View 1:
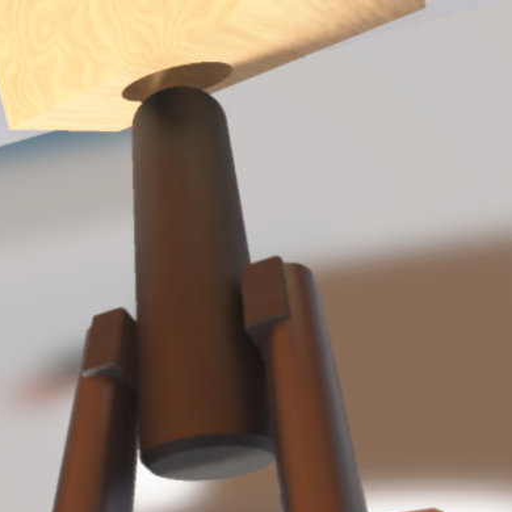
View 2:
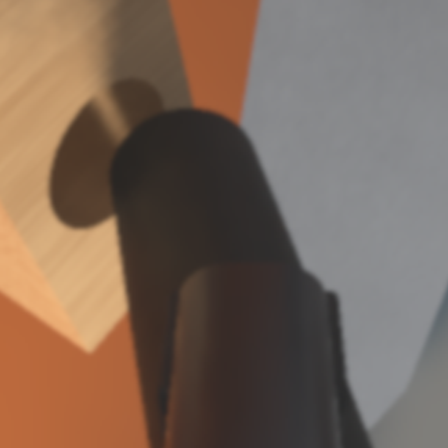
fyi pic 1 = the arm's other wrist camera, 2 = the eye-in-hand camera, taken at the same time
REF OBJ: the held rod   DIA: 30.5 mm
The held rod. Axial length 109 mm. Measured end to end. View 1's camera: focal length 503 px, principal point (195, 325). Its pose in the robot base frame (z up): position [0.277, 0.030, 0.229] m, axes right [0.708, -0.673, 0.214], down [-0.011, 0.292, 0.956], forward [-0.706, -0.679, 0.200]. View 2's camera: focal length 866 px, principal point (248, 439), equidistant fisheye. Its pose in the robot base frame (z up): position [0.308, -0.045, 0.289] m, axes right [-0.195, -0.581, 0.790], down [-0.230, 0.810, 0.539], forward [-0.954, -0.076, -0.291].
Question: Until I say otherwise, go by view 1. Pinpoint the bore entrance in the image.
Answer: (177, 83)
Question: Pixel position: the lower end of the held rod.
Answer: (179, 125)
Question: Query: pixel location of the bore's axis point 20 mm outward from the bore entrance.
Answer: (191, 153)
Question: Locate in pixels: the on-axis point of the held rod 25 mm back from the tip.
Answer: (184, 181)
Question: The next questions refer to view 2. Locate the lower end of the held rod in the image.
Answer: (182, 168)
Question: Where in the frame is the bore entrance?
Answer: (109, 155)
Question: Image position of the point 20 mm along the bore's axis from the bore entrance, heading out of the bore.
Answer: (186, 197)
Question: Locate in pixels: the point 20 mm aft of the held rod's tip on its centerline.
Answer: (197, 222)
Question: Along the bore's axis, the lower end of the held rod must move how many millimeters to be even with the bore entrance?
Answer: 9.1 mm
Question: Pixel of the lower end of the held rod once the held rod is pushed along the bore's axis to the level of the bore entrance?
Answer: (149, 151)
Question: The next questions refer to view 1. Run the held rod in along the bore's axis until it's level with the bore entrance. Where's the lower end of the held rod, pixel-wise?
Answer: (172, 95)
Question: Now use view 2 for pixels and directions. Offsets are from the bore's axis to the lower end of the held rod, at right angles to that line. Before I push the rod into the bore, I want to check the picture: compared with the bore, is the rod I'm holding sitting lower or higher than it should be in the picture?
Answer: higher
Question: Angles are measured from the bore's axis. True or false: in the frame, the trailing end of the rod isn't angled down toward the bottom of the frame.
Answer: False
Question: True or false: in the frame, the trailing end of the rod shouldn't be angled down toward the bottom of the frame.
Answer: True
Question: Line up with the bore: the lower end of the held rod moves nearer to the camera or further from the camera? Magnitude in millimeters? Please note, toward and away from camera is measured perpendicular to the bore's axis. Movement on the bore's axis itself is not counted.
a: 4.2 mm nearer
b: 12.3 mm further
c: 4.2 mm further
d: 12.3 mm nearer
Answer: d
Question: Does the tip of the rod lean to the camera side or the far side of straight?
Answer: It leans to the far side, by 36°.
